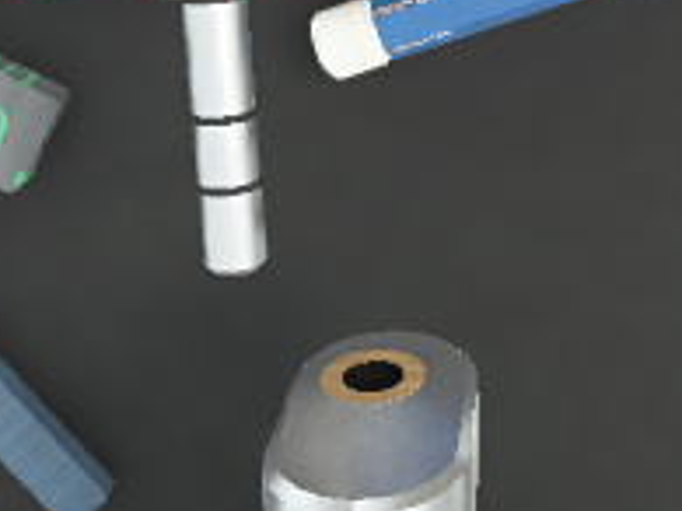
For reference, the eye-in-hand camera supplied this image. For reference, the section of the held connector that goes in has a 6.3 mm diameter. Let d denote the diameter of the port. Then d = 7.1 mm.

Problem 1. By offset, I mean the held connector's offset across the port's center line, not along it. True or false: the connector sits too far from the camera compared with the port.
False
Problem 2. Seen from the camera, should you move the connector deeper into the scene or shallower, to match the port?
Deeper
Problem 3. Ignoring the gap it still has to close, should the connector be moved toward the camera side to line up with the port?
No
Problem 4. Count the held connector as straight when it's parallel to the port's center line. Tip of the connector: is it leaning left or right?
Right.
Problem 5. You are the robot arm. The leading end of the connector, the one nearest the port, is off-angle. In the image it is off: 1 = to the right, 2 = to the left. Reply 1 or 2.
1
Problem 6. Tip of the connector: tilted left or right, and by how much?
Right by 3°
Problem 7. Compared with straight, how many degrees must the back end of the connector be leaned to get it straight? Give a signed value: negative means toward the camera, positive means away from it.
-3°
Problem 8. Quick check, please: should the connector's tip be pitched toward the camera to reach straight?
No
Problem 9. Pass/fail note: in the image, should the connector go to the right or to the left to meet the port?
To the right
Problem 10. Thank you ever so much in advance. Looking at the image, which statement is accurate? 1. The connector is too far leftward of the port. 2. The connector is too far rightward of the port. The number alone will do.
1
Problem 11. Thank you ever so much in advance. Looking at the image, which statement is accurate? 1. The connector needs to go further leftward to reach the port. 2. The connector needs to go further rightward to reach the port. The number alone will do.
2
